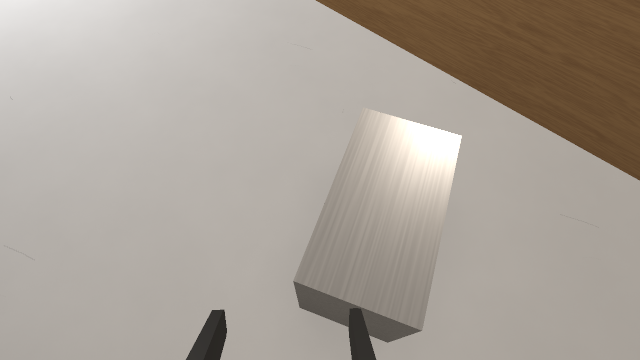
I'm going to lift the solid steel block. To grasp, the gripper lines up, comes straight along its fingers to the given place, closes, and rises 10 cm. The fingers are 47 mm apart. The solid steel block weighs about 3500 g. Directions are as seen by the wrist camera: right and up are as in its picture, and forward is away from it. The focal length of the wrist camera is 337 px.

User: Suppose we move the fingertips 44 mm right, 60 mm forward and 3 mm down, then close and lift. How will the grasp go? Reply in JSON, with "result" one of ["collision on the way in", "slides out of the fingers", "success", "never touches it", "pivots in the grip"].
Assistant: {"result": "collision on the way in"}
